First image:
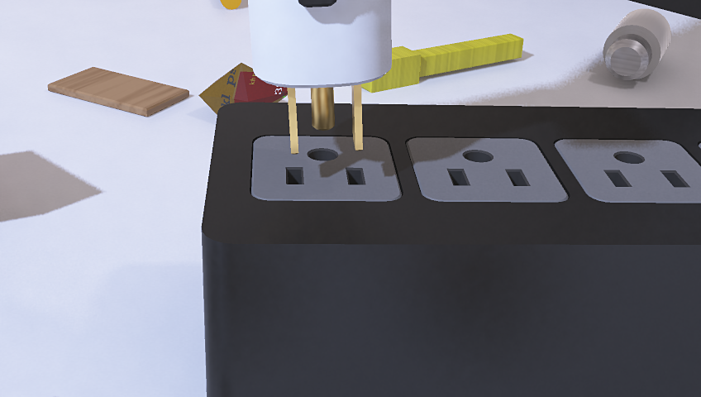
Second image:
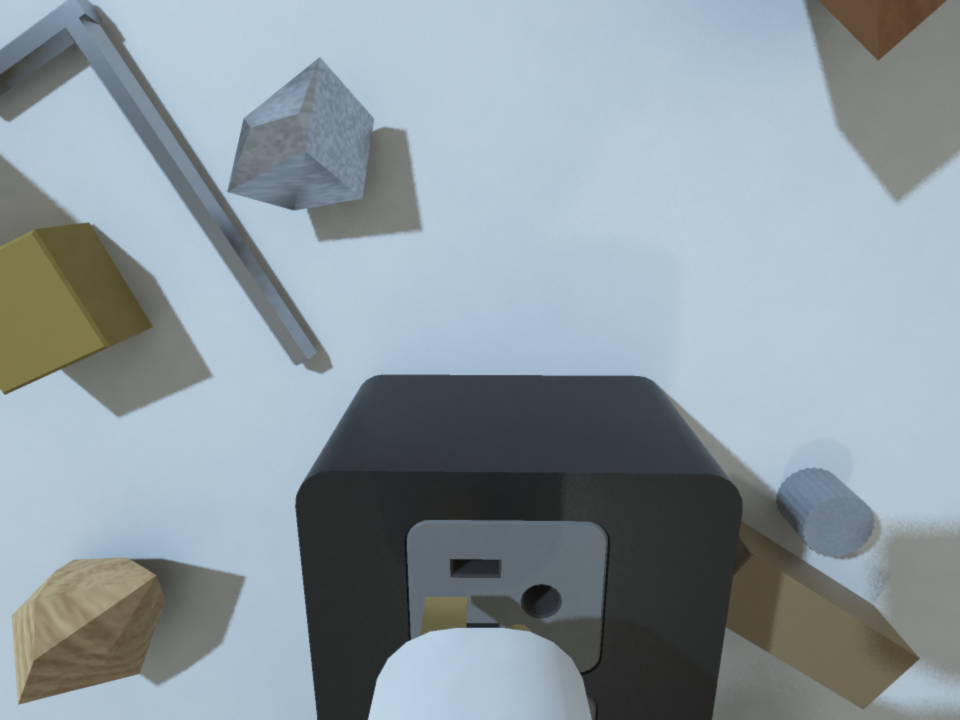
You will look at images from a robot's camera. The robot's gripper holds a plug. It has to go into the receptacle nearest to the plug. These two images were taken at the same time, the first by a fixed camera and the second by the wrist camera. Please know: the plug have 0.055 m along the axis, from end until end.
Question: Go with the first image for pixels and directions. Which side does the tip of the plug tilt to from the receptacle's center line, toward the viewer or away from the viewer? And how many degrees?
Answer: 0.8° toward

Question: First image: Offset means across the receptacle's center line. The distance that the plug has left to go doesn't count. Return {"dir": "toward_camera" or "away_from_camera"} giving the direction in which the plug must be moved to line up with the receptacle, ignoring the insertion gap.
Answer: {"dir": "away_from_camera"}

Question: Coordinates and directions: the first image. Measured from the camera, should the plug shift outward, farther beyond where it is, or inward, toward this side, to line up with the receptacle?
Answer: Outward

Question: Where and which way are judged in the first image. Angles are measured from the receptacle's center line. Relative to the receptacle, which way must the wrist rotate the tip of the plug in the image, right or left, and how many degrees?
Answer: Left, 4.0 degrees

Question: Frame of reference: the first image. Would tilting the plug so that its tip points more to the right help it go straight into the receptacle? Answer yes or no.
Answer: no
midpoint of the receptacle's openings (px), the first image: (324,165)
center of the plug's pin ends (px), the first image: (325,137)
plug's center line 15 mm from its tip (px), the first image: (322,67)
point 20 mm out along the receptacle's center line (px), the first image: (327,76)
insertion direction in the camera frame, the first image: [-0.04, 0.89, 0.45]
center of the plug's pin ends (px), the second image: (480,635)
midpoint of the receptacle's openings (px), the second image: (506,601)
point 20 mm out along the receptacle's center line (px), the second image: (509,700)
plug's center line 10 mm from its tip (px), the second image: (480,684)
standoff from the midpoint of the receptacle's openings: 8 mm
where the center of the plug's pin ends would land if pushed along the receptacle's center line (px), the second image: (480,599)
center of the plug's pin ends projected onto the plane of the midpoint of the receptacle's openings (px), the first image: (323,174)
